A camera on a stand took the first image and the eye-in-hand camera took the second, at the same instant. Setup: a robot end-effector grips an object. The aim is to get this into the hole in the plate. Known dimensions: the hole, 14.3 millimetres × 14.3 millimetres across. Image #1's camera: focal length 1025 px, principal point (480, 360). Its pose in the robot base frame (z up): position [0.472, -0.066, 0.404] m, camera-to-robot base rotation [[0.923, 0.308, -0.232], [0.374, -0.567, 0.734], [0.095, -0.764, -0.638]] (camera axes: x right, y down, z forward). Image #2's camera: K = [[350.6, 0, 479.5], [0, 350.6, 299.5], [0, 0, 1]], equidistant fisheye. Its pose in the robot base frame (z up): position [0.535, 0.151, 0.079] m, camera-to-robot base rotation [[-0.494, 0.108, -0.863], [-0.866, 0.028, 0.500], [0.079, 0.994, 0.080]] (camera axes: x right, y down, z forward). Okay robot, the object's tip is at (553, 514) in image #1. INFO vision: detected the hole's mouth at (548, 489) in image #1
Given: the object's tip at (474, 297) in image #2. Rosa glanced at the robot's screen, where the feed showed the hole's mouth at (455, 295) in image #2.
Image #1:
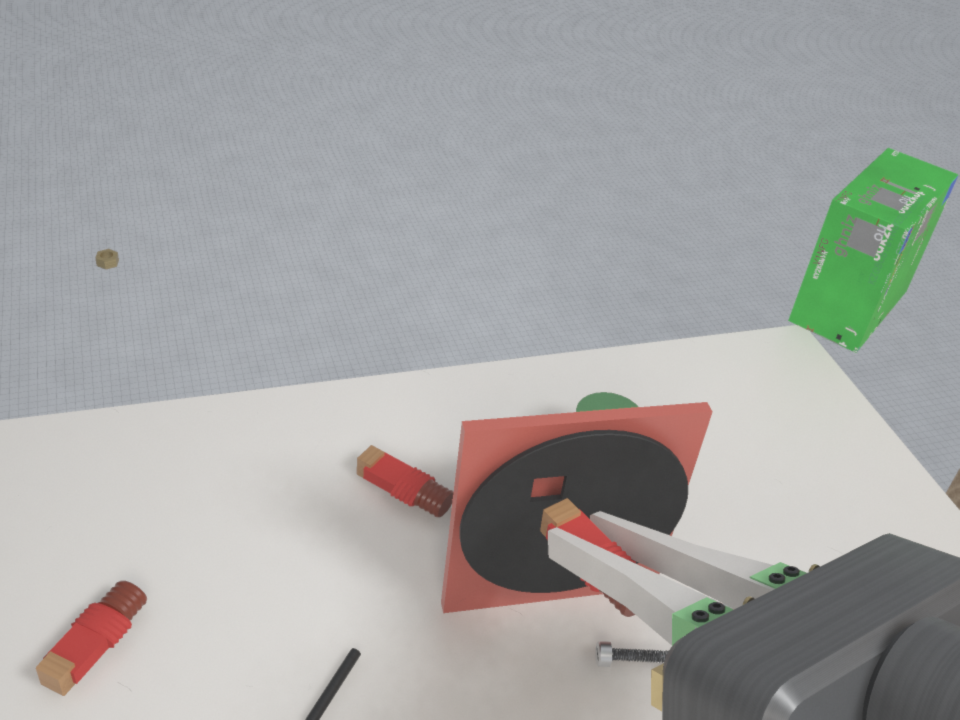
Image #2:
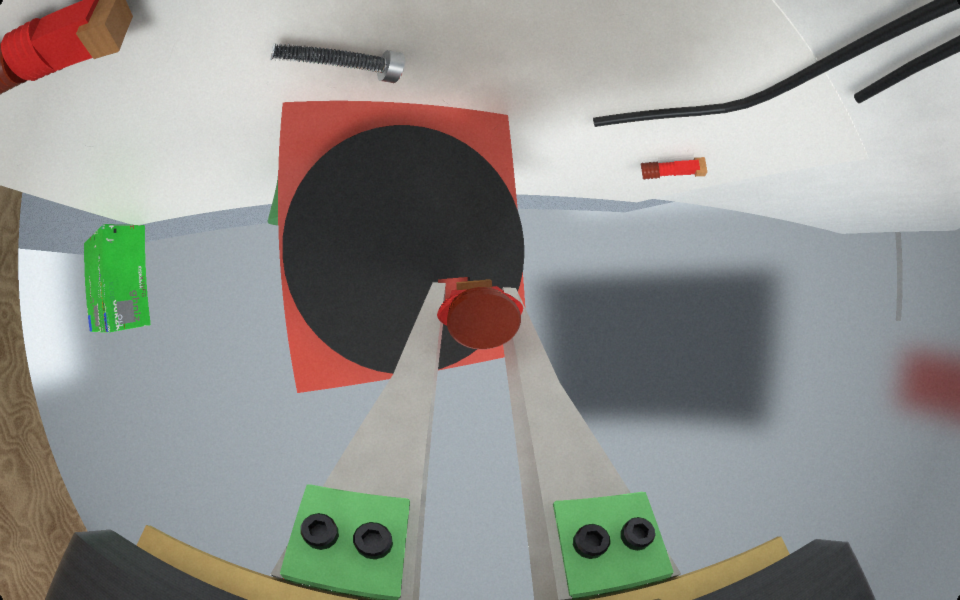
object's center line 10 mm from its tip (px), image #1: (568, 529)
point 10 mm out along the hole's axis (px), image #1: (554, 506)
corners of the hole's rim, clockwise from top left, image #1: (534, 478), (567, 475), (562, 499), (529, 502)
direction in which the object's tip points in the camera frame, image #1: [-0.57, -0.54, 0.62]
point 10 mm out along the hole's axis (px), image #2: (465, 296)
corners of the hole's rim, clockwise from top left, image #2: (437, 279), (469, 276), (472, 310), (440, 314)
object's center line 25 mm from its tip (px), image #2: (477, 305)
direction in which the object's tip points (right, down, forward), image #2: [-0.06, -0.11, 0.99]
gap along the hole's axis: 14.3 mm
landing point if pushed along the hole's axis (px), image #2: (459, 296)
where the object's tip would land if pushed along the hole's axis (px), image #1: (544, 488)
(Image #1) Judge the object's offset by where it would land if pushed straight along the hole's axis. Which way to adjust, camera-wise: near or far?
Far.
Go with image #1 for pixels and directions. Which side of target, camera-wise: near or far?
Near.
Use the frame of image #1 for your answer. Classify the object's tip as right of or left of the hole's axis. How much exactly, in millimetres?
1.5 mm left
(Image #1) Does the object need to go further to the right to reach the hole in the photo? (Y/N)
Y
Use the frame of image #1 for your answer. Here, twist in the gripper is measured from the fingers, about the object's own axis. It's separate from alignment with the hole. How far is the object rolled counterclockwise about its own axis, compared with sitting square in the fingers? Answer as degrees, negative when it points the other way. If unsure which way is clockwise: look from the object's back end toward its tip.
8.8
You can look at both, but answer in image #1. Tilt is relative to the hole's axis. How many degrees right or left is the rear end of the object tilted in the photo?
22.1° right.
